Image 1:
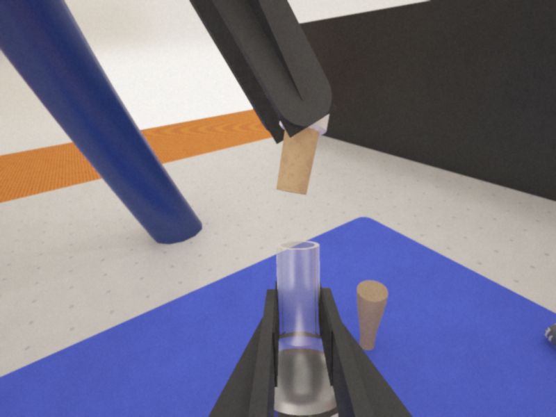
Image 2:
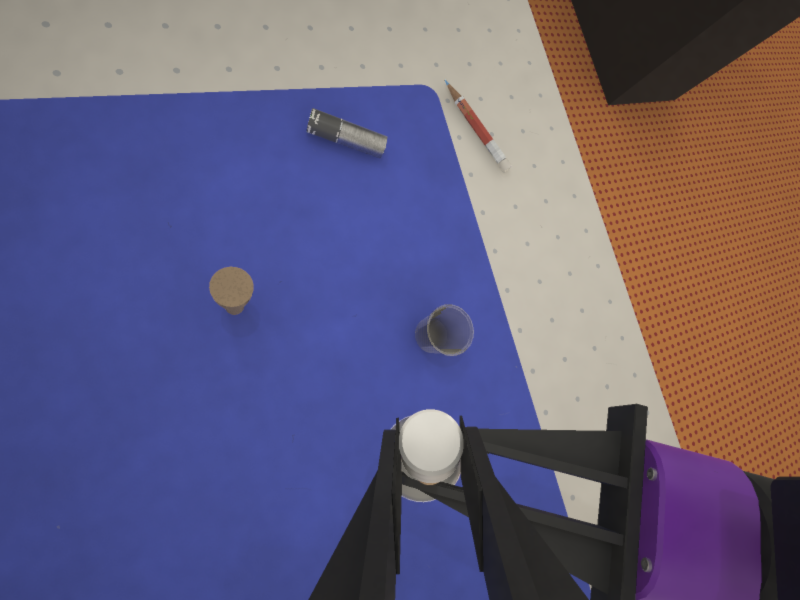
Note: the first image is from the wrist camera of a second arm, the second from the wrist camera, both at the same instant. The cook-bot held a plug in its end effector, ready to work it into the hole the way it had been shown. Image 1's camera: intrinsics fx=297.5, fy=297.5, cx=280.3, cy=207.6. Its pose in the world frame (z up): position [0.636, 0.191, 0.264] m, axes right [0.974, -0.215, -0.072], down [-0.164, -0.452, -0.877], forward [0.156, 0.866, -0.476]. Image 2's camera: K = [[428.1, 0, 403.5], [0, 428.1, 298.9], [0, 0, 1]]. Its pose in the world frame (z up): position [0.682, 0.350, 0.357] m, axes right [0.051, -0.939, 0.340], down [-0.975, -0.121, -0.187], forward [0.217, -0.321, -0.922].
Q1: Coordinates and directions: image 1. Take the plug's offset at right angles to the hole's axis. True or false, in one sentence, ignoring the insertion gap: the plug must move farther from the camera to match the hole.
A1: True, it must move farther from the camera.
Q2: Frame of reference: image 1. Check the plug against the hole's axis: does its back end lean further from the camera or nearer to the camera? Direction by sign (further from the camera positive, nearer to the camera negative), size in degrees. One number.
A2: 3
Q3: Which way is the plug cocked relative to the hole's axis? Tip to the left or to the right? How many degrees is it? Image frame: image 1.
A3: 11° left
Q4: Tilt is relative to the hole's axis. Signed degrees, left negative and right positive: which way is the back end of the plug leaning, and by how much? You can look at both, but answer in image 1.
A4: +11°
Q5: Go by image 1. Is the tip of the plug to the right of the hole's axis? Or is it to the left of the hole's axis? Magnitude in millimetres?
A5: 2.0 mm left
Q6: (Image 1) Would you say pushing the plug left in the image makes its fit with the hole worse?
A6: Yes
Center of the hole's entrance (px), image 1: (297, 244)
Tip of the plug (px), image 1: (291, 192)
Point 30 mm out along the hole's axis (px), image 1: (296, 167)
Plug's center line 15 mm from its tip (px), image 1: (298, 152)
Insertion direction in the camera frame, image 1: [0.03, 1.00, 0.08]
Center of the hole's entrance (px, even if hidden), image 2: (420, 457)
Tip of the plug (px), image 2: (429, 466)
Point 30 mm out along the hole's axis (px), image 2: (419, 457)
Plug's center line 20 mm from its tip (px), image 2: (430, 454)
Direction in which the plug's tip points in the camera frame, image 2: [0.04, 0.52, 0.85]
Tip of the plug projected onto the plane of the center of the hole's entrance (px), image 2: (428, 465)
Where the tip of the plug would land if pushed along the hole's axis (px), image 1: (292, 247)
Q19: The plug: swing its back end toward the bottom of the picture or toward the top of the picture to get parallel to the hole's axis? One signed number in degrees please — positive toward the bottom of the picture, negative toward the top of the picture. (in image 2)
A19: 12
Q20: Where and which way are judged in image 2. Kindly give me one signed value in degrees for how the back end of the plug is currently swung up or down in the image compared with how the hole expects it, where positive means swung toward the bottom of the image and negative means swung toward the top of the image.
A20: -12°
